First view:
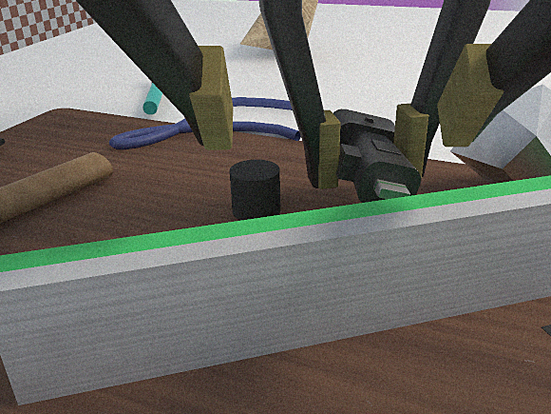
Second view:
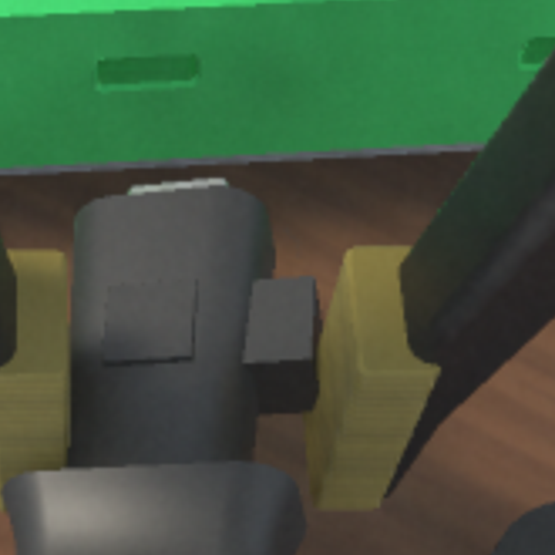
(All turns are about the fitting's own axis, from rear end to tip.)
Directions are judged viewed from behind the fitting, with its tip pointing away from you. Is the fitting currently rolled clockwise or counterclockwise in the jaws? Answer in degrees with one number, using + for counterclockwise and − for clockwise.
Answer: 15.6
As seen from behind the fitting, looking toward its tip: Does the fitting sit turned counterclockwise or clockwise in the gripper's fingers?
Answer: Counterclockwise
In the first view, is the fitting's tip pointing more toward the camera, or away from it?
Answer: Toward
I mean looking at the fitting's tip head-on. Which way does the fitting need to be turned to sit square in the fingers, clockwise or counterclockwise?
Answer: Counterclockwise
